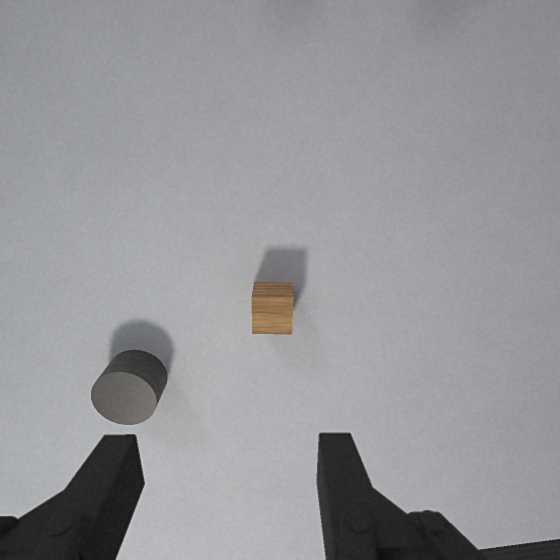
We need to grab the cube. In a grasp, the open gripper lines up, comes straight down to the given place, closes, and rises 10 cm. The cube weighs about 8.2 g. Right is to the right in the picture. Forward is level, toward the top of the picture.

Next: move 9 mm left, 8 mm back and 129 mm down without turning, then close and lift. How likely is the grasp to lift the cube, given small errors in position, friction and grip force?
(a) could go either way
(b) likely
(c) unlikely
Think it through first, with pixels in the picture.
Open fingertips: [199, 302] and [281, 301]
Their height above the table: 7 mm
Way in: a finger hits the cube at [293, 298].
Answer: c

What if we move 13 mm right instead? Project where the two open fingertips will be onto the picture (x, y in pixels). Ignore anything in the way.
[185, 460] and [361, 458]

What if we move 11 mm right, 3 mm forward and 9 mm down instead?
[186, 428] and [350, 427]

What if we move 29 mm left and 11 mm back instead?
[49, 489] and [220, 487]

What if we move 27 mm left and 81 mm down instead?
[141, 327] and [245, 326]
